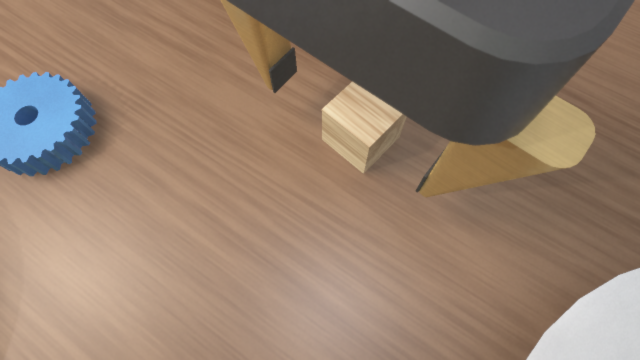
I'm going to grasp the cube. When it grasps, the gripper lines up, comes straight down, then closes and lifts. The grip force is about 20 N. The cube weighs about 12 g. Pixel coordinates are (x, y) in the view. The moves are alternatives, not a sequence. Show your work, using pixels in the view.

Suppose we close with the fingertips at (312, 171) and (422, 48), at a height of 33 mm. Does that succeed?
Way in: clear.
Between the pads: nothing. They close 6 mm short of it.
Answer: No.

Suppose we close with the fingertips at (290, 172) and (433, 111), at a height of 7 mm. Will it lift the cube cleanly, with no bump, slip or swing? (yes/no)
Way in: clear.
The fingers overlap it by 20 mm from their tips.
Width at the pads: 32 mm
Once gripped, the pads press on it about 5° from head-on.
Weight: about 12 g
Center of mass: (363, 124), 6 mm horizontally from the middle of where it's gripped
The pads can hold that.
Answer: yes

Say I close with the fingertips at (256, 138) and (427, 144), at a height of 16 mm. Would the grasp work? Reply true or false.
Way in: clear.
The fingers overlap it by 11 mm from their tips.
They meet a corner or a slope.
That's too steep for friction to hold.
Answer: false

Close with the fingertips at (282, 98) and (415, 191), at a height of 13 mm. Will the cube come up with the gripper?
Way in: clear.
The fingers overlap it by 14 mm from their tips.
Width at the pads: 27 mm
Once gripped, the pads press on it head-on.
Weight: about 12 g
Center of mass: (363, 124), 11 mm horizontally from the middle of where it's gripped
The pads can hold that.
Answer: Yes

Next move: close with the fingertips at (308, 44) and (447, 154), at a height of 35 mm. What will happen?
Way in: clear.
Between the pads: nothing. They close 8 mm short of it.
Answer: The fingers miss it, and close on air.
